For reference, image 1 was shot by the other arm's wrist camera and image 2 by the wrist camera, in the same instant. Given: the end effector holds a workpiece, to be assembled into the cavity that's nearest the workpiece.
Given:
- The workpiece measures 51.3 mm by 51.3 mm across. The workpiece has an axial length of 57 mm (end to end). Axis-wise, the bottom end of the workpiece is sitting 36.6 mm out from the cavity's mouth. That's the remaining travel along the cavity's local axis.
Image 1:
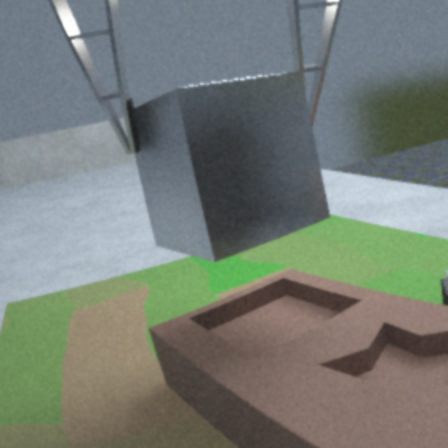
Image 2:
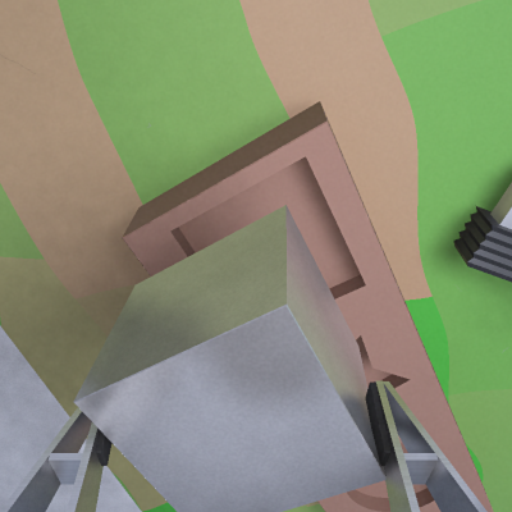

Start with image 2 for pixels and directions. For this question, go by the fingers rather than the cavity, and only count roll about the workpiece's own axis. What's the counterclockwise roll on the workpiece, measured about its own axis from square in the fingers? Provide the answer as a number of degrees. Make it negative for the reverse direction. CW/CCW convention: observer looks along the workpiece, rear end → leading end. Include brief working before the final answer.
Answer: Across its leading end, its midline runs from (181,347) to (325,281)
Square in the fingers, that would run from (168,313) to (332,318)
So it's rolled about 30° counterclockwise
Answer: 30
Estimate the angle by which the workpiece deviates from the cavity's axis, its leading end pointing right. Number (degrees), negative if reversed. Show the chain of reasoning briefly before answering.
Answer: Leading end at (249,316)
50 mm back along its center line: (237,422)
If it were straight, that would be at (242,430)
The difference has a component of 4.5 px left
At about 4.27 px/mm, that's 4.5 / 4.27 = 1.1 mm
Its rear end leans asin(1.1 / 50) = 1° that way, so its leading end points right
Answer: 1
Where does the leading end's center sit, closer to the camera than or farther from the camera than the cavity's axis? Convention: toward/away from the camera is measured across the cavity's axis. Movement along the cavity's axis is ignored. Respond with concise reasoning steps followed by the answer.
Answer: Image 2: leading end at (249,316), cavity at (270,259)
Image 1: leading end at (239,233), cavity at (272,311)
Let g be the gap along the axis, d the offset away from image 2's camera, and s the offset to the right in image 2
s ≈ -6.4 mm
In image 2 it looks 17.3 mm out along the axis: 0.44 g + 0.9 d + 0.03 s = 17.3
In image 1 it looks 32.4 mm out along the axis: 0.91 g - 0.42 d + 0.01 s = 32.4
Solving: g = 36.4 mm, d = 1.6 mm
Answer: Farther
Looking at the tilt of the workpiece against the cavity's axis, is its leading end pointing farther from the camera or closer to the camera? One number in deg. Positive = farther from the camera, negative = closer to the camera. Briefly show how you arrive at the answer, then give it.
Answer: If it were straight, the workpiece would be seen about 32° from end-on
It's seen about 30° from end-on
Its rear end leans 32 - 30 = 2° closer to the camera, so its leading end points farther from the camera
Answer: 2
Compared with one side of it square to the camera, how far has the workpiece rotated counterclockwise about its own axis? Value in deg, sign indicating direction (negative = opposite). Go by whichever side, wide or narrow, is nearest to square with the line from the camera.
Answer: 35
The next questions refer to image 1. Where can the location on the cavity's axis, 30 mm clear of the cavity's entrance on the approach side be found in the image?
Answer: (258,245)
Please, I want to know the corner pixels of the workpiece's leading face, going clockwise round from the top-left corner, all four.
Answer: (156,246), (256,213), (330,217), (215,262)
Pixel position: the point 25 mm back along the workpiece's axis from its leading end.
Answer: (225,171)
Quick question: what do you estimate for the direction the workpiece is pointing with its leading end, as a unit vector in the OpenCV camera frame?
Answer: [0.21, 0.98, 0.02]
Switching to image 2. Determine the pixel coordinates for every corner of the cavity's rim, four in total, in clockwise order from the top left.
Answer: (170,231), (305,156), (366,285), (243,339)
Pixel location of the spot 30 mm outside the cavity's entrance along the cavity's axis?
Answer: (270,301)
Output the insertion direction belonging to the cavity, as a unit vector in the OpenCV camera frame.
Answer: [0.05, -0.62, 0.78]
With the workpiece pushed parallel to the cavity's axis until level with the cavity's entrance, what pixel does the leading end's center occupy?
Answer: (253,262)
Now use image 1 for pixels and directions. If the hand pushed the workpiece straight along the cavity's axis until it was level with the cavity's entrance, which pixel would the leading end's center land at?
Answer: (257,316)
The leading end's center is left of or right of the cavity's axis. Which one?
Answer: Left
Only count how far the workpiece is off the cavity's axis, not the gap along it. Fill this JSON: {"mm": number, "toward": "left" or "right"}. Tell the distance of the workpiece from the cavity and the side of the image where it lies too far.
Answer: {"mm": 6.4, "toward": "left"}
